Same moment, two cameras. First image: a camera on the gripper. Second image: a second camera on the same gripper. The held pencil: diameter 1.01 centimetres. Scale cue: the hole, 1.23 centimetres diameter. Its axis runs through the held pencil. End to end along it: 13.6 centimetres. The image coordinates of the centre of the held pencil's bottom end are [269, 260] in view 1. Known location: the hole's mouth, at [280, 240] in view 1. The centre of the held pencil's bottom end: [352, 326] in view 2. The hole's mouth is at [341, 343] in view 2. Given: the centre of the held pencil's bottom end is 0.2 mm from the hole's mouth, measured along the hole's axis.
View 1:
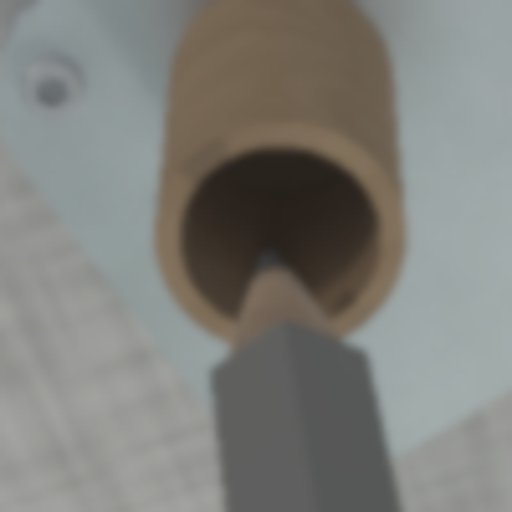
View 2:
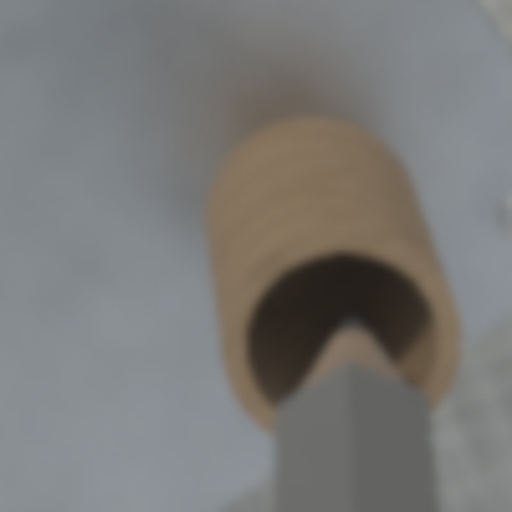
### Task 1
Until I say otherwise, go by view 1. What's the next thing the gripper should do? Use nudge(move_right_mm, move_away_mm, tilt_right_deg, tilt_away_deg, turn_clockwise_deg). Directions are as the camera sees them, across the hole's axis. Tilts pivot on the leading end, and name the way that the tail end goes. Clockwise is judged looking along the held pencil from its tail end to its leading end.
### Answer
nudge(0.6, -1.2, -4, 0, 0)
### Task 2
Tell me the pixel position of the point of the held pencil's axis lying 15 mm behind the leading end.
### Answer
[287, 368]
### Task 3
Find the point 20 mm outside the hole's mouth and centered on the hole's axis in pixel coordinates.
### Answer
[279, 388]
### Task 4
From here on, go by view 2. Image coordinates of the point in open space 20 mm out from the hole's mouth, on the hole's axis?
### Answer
[370, 463]
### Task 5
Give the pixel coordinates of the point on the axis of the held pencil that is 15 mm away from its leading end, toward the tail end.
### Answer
[355, 414]
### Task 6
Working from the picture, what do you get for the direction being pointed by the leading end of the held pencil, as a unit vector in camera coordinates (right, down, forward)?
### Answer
[0.06, -0.32, 0.94]
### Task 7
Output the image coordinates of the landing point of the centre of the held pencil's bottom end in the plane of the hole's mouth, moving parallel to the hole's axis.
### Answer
[351, 325]
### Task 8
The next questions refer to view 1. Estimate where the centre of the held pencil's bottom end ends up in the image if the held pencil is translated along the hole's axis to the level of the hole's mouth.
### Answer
[269, 259]
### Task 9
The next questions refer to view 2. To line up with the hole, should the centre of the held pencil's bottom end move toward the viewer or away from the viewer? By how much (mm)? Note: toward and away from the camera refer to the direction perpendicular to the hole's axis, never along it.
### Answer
1.1 mm away
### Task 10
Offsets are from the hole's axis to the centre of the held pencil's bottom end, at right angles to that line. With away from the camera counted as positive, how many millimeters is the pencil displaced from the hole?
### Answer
-1.1 mm
